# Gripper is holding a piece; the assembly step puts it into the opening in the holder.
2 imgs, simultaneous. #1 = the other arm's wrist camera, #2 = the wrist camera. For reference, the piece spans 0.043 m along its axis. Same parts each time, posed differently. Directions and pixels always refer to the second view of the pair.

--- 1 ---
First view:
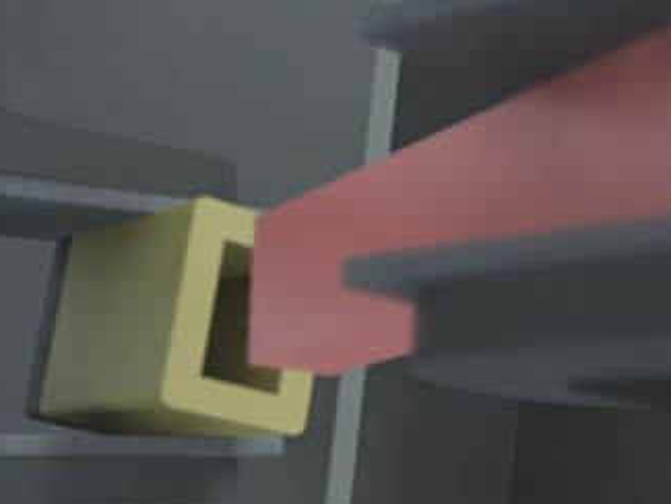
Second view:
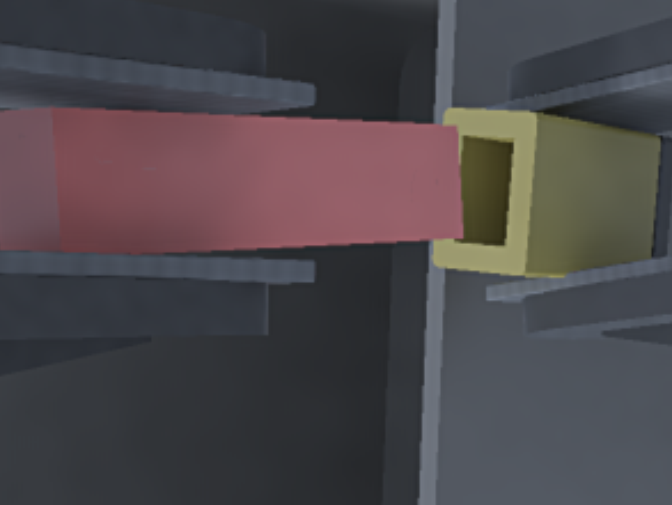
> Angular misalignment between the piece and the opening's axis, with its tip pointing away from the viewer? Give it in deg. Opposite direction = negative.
3
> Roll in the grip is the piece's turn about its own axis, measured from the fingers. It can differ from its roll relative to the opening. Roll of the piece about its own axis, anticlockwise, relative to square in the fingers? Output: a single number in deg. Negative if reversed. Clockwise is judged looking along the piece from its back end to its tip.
0

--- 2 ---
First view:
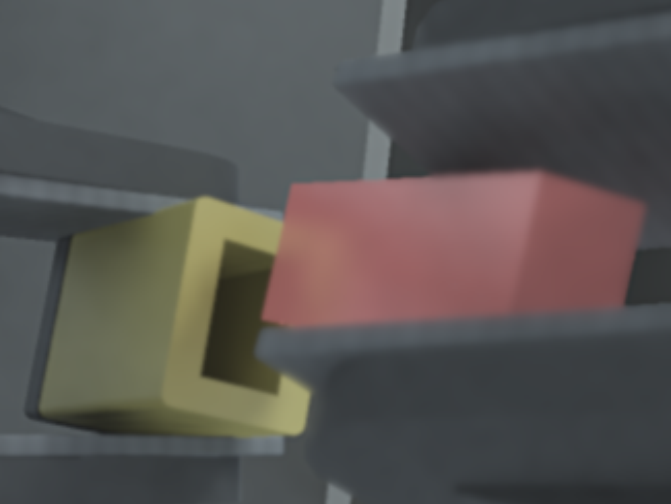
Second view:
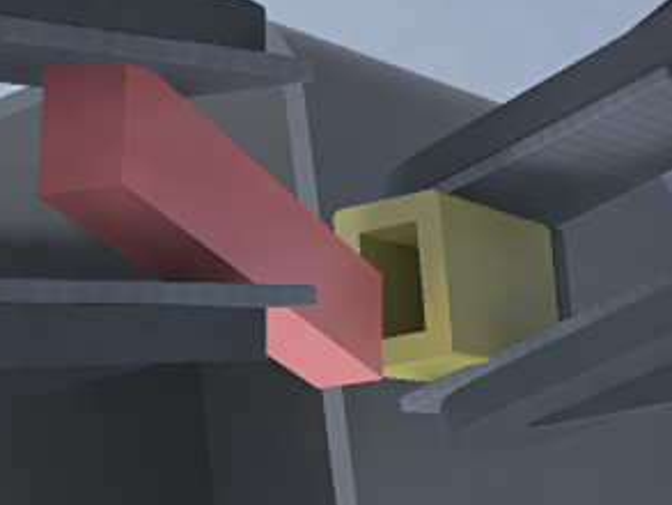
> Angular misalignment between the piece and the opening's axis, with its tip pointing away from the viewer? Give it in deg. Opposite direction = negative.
8
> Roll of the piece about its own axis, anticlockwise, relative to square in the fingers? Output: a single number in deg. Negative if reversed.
9

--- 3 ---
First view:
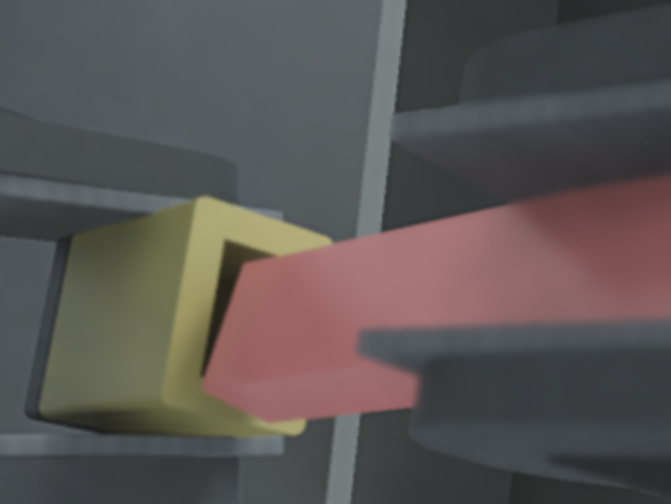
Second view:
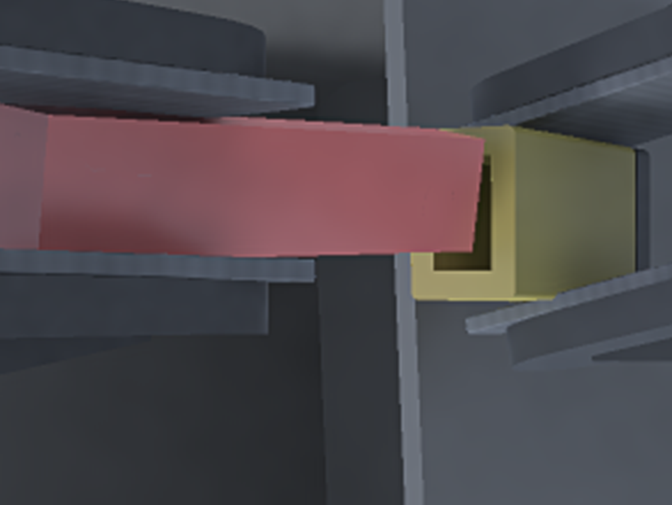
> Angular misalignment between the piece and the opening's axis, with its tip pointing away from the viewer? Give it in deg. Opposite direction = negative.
-5
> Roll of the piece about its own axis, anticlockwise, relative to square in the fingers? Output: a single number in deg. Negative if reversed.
-12
